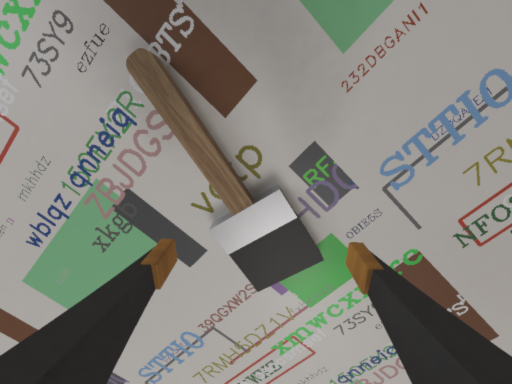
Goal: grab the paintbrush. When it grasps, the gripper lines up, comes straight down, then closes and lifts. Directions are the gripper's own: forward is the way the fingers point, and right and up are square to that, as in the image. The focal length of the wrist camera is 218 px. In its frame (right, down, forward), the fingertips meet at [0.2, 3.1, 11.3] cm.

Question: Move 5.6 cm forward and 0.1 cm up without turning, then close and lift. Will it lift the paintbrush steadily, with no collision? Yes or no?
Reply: Yes

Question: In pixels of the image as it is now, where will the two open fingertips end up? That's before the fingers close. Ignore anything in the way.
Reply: [203, 206] and [318, 208]
